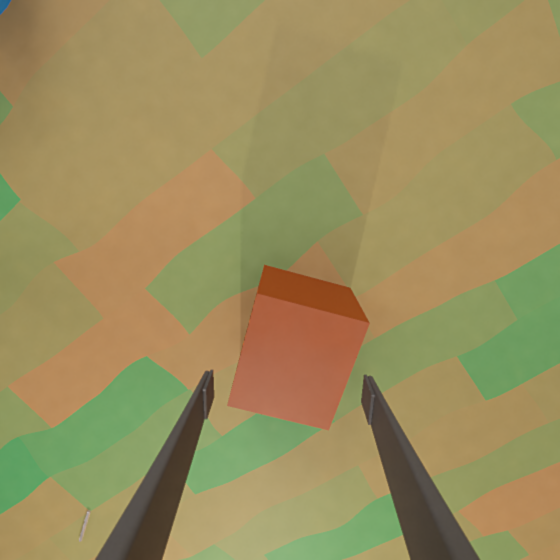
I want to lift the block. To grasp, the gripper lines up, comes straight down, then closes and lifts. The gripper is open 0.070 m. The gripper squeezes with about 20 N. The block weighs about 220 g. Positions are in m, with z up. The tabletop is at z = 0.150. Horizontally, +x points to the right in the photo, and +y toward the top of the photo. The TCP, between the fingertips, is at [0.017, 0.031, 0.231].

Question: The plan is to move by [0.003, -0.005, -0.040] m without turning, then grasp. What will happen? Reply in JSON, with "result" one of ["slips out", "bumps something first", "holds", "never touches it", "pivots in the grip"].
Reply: {"result": "holds"}

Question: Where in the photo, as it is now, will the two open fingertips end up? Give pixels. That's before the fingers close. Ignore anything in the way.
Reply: [233, 350] and [352, 354]

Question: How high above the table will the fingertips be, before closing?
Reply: 0.040 m

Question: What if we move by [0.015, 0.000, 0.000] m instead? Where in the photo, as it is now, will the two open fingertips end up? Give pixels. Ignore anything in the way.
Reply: [245, 383] and [393, 388]

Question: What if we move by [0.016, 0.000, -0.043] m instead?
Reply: [256, 341] and [375, 344]

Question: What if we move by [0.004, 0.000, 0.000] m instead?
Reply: [222, 383] and [370, 388]

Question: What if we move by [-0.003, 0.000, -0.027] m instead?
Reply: [219, 354] and [347, 358]
